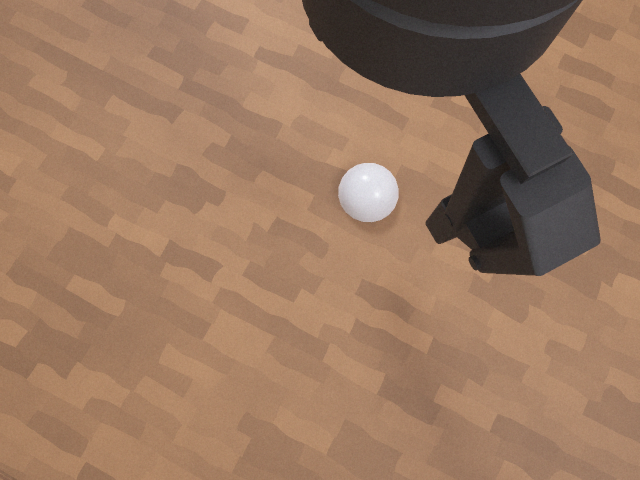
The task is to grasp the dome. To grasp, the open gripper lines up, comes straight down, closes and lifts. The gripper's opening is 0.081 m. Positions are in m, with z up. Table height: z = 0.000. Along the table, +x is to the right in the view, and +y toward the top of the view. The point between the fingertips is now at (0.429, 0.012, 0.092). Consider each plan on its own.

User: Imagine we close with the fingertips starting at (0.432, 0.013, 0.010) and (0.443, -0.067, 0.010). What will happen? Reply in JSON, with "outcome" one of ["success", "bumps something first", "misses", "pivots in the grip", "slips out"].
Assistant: {"outcome": "bumps something first"}

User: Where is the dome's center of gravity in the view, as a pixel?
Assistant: (369, 189)

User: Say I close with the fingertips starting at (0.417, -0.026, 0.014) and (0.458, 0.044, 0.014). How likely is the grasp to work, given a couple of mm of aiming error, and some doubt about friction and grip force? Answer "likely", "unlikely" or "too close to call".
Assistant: unlikely
